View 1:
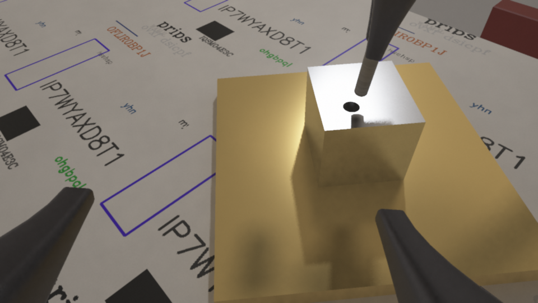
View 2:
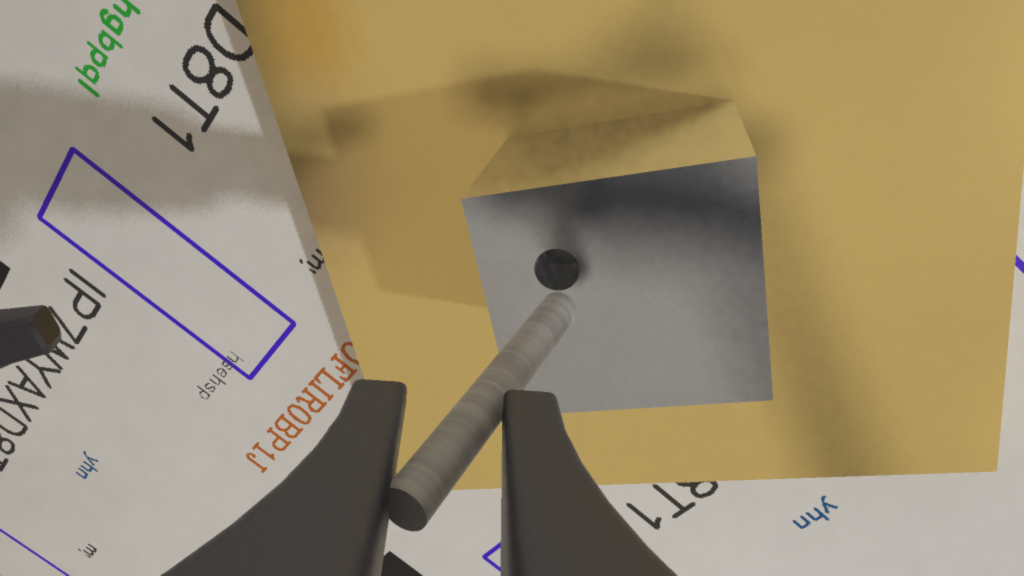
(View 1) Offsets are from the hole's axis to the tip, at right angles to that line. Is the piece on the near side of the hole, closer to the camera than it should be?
No

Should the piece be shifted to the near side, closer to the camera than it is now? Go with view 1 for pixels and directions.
Yes

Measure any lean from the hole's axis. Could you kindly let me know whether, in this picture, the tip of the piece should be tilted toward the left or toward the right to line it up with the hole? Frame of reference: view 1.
The tip should be tilted toward the right.

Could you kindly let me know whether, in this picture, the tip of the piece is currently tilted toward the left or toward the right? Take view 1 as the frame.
The tip is tilted toward the left.

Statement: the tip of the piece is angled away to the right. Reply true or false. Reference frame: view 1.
false

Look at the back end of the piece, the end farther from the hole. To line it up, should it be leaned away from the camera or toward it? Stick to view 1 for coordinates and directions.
Away

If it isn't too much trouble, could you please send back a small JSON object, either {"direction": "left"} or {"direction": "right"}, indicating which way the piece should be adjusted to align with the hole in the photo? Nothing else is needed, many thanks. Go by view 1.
{"direction": "left"}

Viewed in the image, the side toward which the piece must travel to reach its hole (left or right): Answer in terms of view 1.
Left

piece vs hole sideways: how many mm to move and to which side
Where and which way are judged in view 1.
3 mm, left
